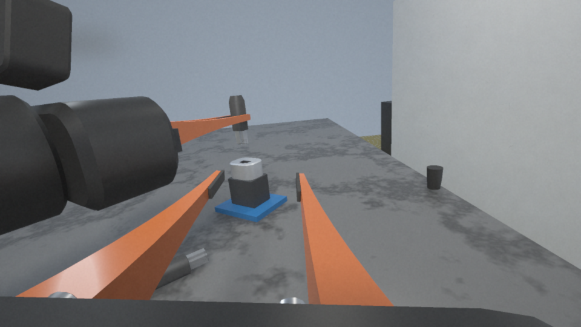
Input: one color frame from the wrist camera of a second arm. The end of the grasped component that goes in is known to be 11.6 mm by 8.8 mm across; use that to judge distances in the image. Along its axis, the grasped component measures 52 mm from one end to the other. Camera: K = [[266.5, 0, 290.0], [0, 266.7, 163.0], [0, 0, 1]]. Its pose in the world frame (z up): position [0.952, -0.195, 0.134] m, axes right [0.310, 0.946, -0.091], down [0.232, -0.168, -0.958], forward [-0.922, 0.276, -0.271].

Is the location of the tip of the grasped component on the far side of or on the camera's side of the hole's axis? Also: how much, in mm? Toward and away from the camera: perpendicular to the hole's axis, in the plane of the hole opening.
Unclear from this view: probably between 5.0 mm to the camera's side and 15.0 mm to the far side. A closer look or another angle would help.

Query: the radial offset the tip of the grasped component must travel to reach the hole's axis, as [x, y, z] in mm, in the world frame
[0.1, 0.0, 0.0]

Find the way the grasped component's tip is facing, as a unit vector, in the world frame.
[0.00, 0.00, -1.00]

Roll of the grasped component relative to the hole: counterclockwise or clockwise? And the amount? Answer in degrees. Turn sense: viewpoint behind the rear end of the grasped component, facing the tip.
Can't tell exactly from this view: probably between 38 deg clockwise and 6 deg counterclockwise. A closer look or another angle would help.

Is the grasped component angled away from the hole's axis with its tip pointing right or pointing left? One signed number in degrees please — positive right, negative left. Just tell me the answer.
0

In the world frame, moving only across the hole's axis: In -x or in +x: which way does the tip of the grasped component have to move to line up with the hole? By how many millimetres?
Hard to tell from this view: probably between 13.0 mm -x and 4.0 mm +x. A closer look or another angle would help.
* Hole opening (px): (245, 161)
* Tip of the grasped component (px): (242, 143)
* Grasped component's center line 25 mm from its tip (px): (239, 121)
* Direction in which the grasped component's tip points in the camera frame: [0.09, 0.96, 0.27]
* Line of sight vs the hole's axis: 76 deg
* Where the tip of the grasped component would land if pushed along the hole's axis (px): (245, 161)
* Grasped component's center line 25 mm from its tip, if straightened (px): (239, 121)
